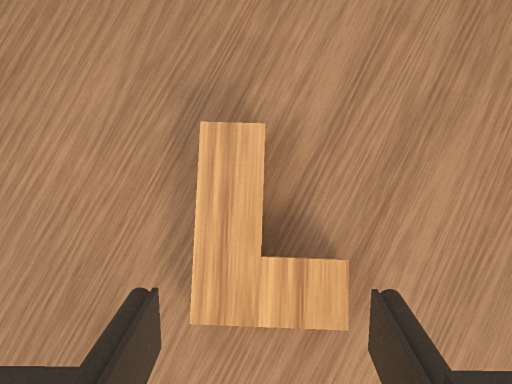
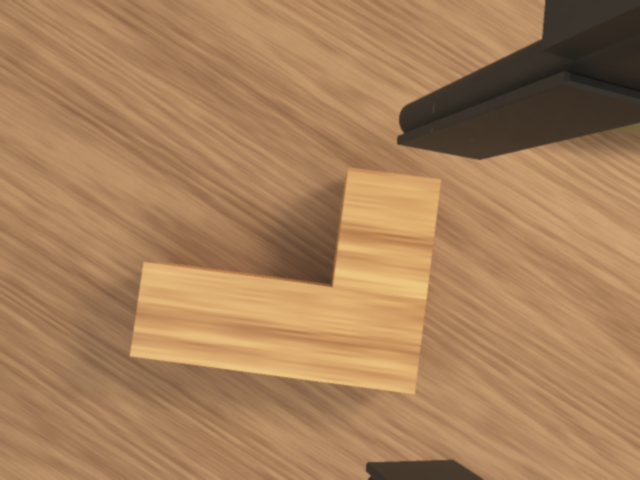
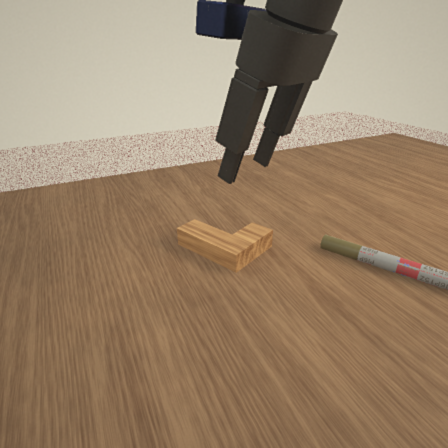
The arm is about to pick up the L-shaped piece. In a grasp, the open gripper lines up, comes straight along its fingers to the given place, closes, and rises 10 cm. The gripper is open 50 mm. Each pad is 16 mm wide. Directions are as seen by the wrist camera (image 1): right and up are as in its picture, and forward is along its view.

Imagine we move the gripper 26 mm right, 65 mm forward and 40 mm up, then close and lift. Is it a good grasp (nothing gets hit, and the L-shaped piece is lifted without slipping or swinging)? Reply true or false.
false

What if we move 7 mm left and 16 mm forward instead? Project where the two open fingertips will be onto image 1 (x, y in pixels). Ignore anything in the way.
[148, 300] and [328, 301]

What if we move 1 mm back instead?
[159, 318] and [370, 320]

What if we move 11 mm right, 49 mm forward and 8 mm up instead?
[220, 255] and [363, 256]

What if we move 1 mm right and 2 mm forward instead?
[164, 315] and [369, 317]

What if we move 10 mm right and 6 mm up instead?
[200, 292] and [409, 293]

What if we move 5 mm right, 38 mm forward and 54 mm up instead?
[202, 118] and [355, 117]

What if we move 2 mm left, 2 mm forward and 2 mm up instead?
[155, 306] and [360, 308]
